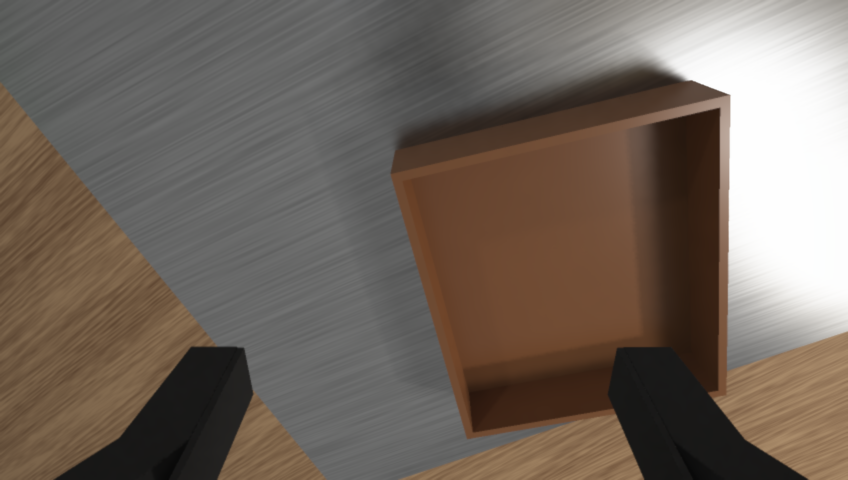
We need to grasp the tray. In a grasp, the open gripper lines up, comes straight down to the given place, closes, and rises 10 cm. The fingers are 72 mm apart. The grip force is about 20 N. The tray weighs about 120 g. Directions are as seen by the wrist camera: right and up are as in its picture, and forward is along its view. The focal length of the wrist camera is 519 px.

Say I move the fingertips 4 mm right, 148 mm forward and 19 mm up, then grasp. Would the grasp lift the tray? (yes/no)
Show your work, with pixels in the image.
Open fingertips: (359, 254) and (508, 254)
Their height above the table: 15 mm
Way in: clear.
The fingers overlap it by 19 mm from their tips.
Width at the pads: 6 mm
Once gripped, the pads press on it head-on.
Weight: about 120 g
Center of mass: (564, 271), 71 mm horizontally from the middle of where it's gripped
The pads can hold that.
Answer: yes
